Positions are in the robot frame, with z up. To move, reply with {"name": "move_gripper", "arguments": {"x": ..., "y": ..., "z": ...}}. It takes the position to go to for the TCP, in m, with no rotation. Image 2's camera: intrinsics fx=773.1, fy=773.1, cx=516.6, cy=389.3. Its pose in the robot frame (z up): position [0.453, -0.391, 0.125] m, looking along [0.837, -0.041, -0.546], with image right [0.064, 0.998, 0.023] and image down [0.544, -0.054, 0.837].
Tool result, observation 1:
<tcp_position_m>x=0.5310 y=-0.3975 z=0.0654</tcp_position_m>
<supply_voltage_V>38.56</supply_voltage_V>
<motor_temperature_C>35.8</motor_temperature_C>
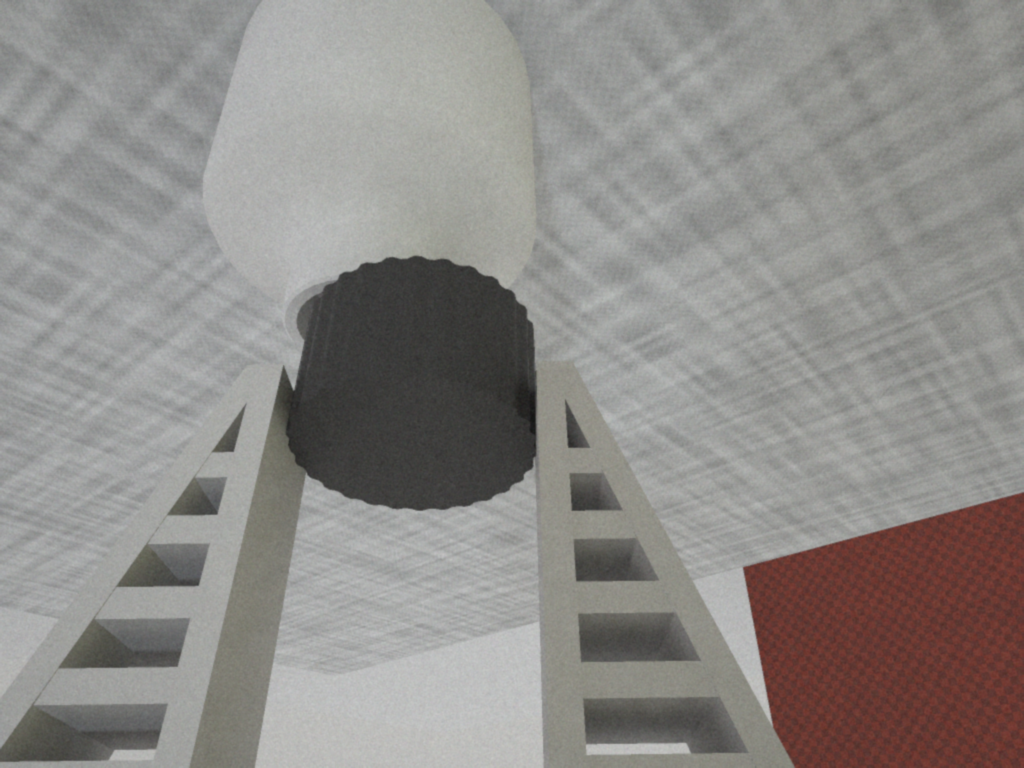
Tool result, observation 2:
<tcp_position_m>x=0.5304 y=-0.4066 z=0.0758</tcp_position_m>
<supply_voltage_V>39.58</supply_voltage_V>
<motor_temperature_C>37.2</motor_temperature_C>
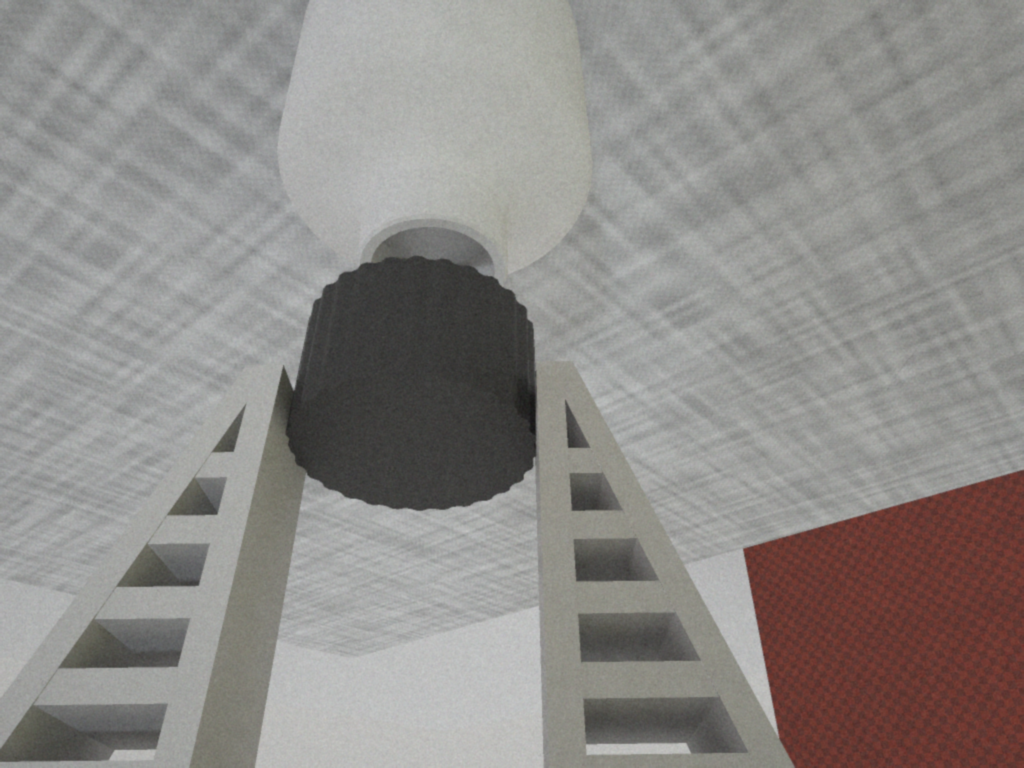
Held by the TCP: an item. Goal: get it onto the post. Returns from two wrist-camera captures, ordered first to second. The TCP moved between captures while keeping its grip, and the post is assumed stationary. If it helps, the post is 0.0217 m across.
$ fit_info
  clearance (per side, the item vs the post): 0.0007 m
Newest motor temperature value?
37.2 C
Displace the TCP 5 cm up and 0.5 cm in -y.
{"name": "move_gripper", "arguments": {"x": 0.5304, "y": -0.4116, "z": 0.1258}}
